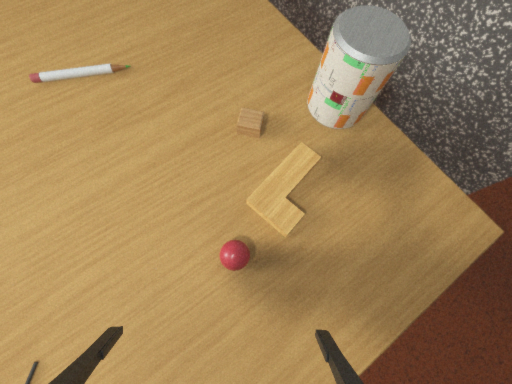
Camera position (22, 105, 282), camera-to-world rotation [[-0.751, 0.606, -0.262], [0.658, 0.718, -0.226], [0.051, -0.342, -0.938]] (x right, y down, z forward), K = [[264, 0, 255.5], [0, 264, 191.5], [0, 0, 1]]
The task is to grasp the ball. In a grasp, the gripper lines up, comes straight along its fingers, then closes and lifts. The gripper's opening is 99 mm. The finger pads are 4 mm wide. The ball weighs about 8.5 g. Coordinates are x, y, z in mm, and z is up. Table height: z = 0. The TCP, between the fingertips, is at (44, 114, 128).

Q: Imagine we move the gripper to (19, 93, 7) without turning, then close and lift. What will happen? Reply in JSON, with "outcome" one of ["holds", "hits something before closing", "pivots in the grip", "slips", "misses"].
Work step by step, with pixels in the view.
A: Open fingertips: (185, 274) and (285, 277)
Their height above the table: 7 mm
Way in: clear.
Between the pads: nothing. They close 4 mm to the side of it.
Answer: {"outcome": "misses"}

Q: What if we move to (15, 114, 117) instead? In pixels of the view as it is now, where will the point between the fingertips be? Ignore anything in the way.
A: (259, 292)
